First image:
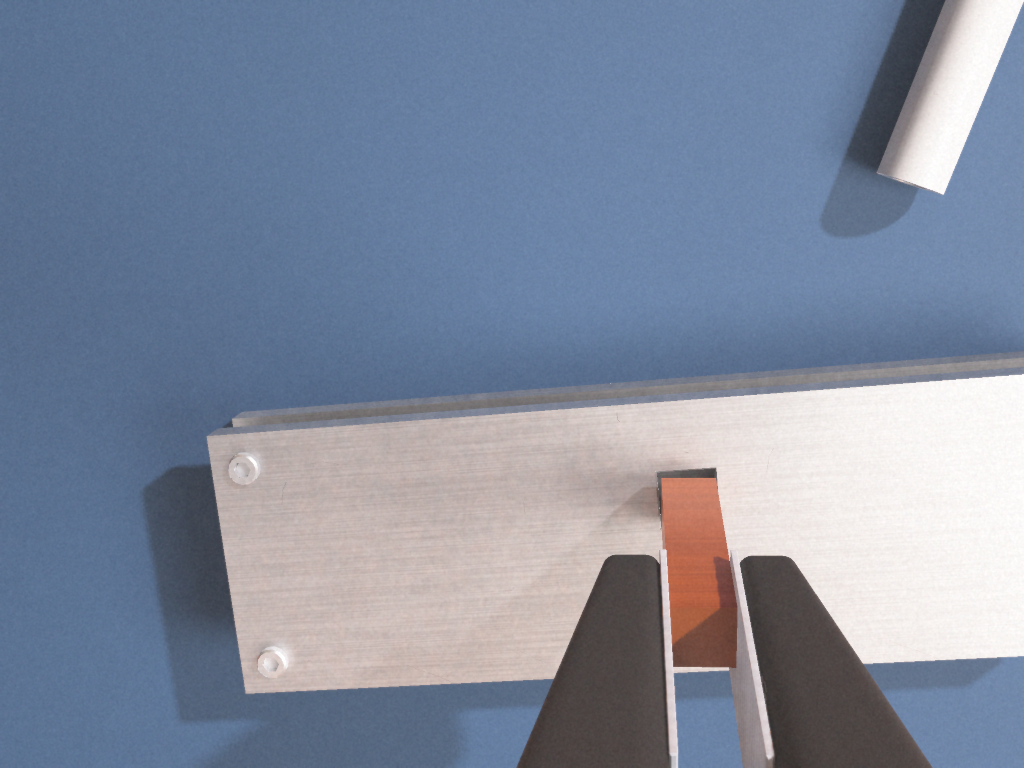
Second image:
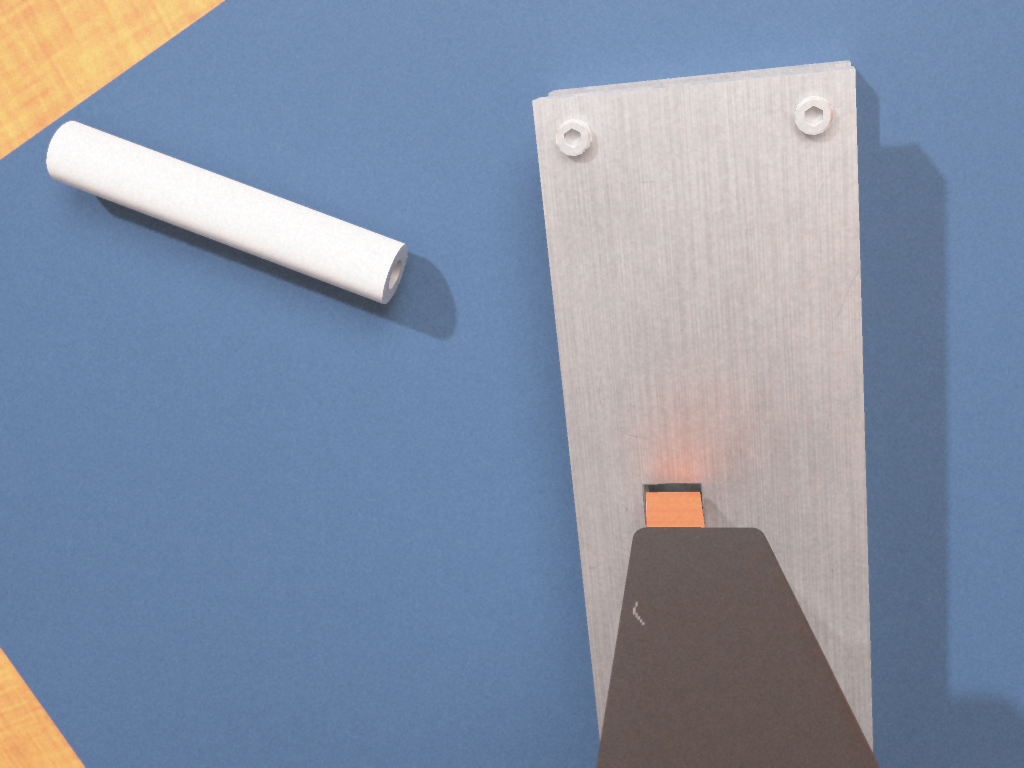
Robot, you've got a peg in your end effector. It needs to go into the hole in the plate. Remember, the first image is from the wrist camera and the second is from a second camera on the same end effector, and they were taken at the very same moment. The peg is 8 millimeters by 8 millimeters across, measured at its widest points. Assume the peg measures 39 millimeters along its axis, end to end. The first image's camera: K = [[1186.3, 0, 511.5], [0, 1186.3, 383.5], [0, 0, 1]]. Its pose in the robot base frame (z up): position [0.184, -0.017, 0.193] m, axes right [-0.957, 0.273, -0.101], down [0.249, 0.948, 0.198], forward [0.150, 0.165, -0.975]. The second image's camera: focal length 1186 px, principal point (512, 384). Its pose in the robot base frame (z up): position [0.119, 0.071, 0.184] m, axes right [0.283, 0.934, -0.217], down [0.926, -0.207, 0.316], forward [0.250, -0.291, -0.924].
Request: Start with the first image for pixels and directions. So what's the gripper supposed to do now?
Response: Tilt the peg's tail end 7° toward the viewer, pivoting on its tip. Roll it 4° anticlockwise, as seen from its tail end. Then guide it straight in.
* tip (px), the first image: (688, 502)
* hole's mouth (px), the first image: (687, 498)
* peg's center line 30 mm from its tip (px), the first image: (698, 600)
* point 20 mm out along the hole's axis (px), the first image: (694, 541)
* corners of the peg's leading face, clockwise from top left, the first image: (661, 478), (715, 478), (715, 527), (661, 526)
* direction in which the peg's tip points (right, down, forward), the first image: [0.10, -0.32, 0.94]
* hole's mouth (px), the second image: (674, 510)
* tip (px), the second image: (672, 516)
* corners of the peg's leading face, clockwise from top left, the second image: (646, 492), (700, 492), (699, 540), (646, 540)
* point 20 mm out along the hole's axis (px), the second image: (660, 571)
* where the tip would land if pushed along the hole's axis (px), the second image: (674, 510)
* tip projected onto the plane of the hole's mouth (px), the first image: (687, 498)
